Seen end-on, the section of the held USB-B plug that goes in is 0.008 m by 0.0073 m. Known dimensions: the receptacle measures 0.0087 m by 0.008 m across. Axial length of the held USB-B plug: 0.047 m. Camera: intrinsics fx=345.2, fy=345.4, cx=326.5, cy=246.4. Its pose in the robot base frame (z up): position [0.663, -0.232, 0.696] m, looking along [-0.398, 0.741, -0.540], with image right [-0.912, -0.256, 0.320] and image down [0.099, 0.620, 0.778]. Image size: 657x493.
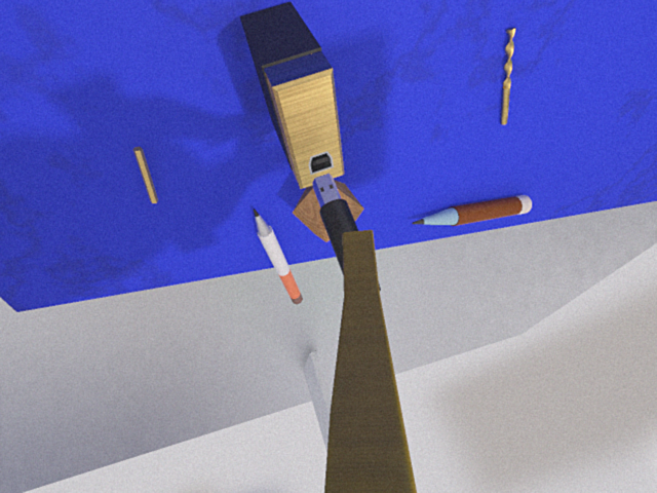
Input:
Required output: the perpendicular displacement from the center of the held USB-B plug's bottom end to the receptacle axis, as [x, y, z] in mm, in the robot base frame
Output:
[-3.3, 0.7, 0.0]

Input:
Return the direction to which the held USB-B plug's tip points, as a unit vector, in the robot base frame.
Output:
[0.11, -0.26, -0.96]

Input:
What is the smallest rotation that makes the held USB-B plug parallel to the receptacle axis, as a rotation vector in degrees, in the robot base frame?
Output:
[15, 6, 0]

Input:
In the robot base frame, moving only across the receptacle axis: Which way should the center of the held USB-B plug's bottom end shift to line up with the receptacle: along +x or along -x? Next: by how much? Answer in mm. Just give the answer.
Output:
-x, 3.3 mm

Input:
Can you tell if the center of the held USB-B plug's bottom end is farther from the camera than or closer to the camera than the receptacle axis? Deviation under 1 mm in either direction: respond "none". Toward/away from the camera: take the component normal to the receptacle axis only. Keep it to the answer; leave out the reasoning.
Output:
closer

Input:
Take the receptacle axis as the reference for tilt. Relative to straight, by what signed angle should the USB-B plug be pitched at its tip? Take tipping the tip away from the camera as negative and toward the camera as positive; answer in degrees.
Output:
-15.9°

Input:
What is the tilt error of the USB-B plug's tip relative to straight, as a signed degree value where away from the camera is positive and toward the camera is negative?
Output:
-15.9°
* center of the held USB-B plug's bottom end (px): [322, 179]
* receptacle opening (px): [320, 162]
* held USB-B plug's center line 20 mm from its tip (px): [340, 225]
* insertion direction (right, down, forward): [-0.32, -0.78, 0.54]
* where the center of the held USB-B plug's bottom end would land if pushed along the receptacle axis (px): [313, 161]
